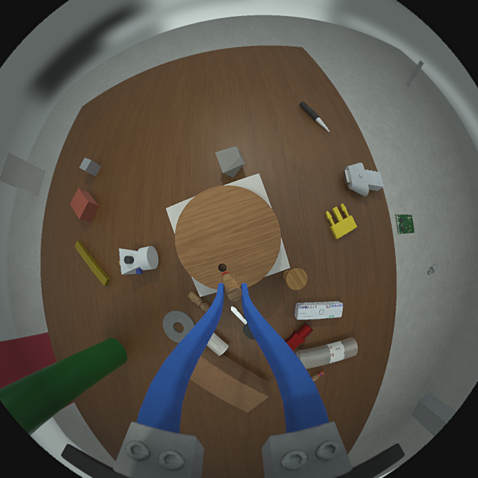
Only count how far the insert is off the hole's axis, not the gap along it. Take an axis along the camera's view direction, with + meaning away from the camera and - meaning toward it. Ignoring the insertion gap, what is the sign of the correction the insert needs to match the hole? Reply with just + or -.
-

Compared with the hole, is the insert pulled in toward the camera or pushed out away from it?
Pushed out

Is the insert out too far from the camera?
Yes

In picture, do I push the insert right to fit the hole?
No

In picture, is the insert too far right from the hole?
Yes

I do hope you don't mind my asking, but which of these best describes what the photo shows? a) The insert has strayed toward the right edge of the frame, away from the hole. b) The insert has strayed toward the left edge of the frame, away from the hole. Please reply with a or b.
a

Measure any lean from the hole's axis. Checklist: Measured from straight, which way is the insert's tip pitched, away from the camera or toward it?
The tip is pitched 5° away from the camera.

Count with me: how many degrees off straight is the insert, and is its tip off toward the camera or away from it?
5 degrees, away from the camera.

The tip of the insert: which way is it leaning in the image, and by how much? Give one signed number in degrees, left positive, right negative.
12°

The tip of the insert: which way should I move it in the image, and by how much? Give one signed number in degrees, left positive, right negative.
-12°
